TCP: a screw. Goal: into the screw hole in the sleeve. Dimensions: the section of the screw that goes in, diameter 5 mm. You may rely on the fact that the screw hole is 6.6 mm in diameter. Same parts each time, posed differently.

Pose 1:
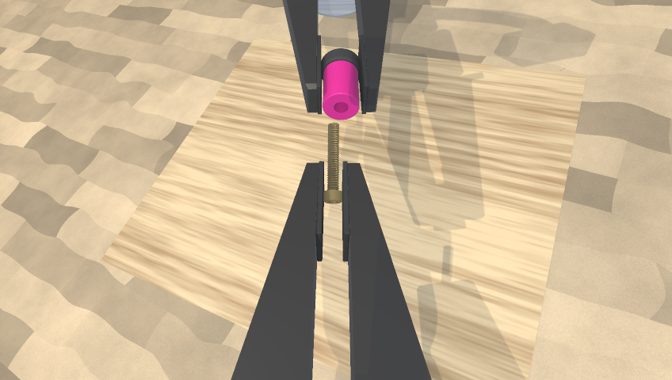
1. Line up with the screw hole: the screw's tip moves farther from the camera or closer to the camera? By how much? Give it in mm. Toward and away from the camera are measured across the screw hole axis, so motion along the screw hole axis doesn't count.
farther, 0.2 mm
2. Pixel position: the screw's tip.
(333, 124)
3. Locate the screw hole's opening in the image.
(341, 107)
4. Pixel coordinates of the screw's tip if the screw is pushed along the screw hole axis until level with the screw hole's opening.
(333, 107)
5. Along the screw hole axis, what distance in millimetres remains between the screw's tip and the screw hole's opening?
10.5 mm

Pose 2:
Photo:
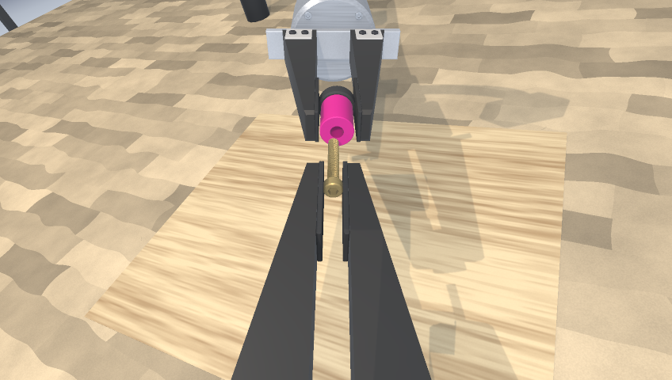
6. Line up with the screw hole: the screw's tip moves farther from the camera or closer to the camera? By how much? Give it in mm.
closer, 0.5 mm
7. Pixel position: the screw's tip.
(333, 142)
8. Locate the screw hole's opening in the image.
(336, 132)
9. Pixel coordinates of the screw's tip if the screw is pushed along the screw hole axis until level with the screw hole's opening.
(333, 132)
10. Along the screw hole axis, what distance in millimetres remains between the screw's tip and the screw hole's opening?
7.9 mm

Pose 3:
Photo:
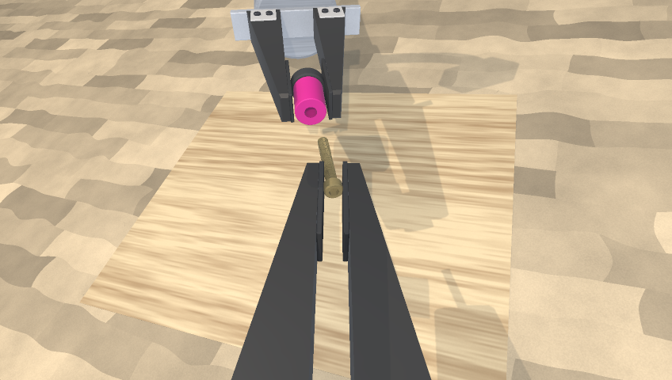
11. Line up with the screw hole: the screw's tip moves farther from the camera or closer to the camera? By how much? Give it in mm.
farther, 4.0 mm
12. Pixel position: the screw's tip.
(322, 140)
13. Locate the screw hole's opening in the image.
(310, 112)
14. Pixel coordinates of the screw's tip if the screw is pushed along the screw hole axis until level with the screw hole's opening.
(317, 105)
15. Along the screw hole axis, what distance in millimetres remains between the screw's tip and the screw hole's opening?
29.3 mm

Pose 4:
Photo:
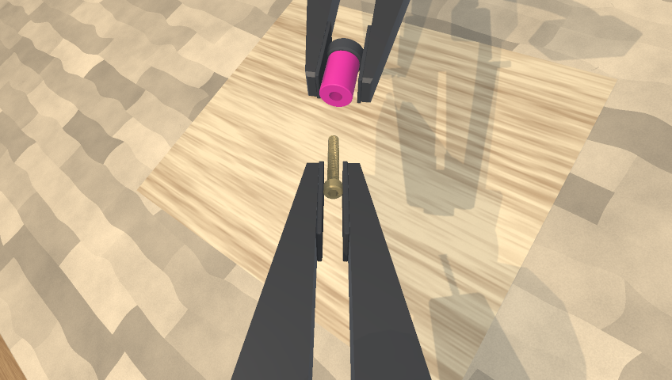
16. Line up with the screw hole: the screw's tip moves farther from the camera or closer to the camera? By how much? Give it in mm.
farther, 0.7 mm
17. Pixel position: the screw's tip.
(333, 139)
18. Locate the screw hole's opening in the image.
(335, 96)
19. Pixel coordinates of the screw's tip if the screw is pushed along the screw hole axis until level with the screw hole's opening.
(343, 97)
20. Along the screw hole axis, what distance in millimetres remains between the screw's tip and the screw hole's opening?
24.6 mm
